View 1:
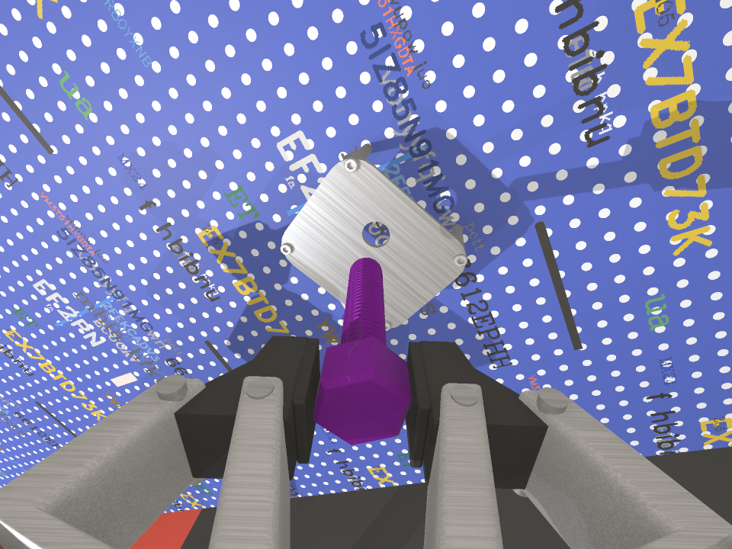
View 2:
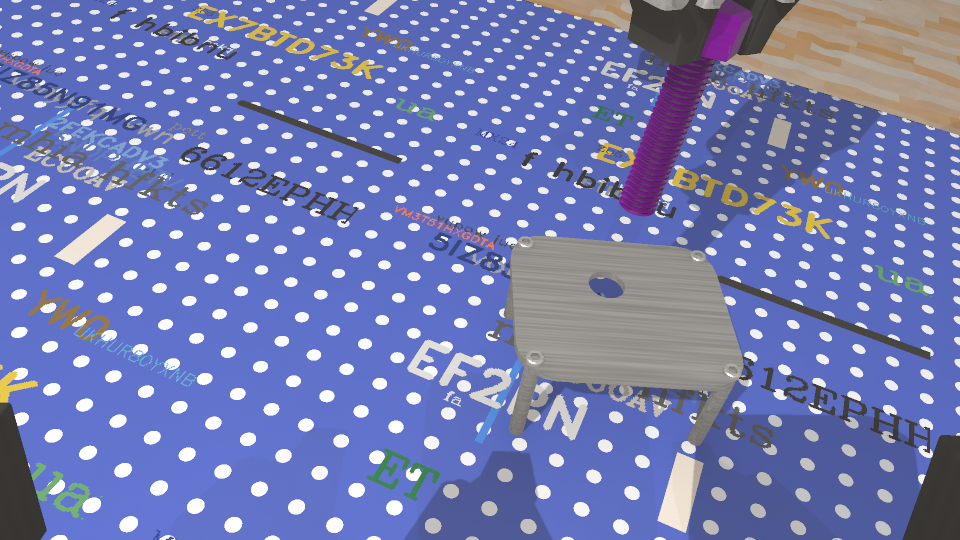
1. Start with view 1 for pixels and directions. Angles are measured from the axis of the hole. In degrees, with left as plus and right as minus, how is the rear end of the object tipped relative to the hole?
-8°

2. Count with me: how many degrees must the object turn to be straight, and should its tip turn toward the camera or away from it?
6 degrees, toward the camera.

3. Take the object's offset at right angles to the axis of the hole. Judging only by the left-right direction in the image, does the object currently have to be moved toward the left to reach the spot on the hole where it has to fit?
Yes

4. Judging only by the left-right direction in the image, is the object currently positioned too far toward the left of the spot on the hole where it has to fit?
No

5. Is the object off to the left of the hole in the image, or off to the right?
It's off to the right.
